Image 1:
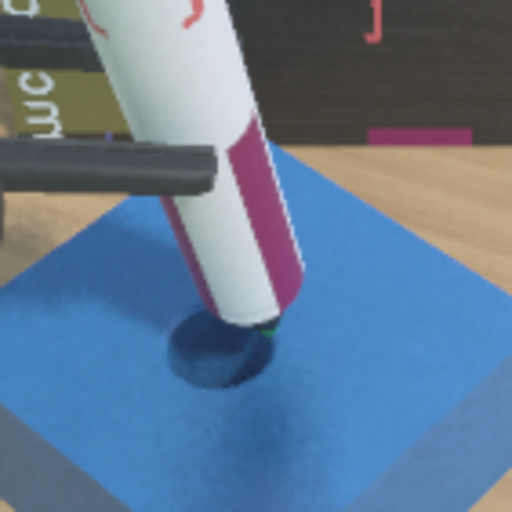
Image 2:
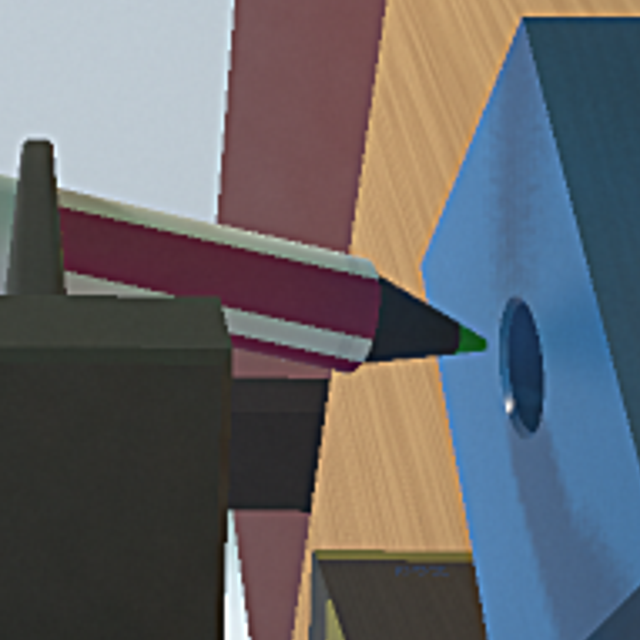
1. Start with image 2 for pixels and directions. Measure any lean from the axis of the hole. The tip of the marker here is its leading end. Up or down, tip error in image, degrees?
Down 12°
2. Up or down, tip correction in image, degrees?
Up 12°
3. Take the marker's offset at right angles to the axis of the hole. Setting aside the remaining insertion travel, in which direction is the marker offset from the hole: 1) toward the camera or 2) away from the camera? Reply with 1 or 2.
2
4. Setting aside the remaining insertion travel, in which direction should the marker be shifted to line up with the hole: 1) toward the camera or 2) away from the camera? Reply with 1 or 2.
1
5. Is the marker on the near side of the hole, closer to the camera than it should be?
No
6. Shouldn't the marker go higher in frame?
No
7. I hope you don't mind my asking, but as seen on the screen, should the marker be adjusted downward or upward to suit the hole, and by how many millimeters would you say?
Downward, 2.7 mm
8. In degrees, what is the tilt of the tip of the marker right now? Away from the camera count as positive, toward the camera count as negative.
+10°
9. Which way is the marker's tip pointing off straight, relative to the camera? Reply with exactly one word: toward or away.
away
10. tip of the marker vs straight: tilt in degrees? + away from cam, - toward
+10°
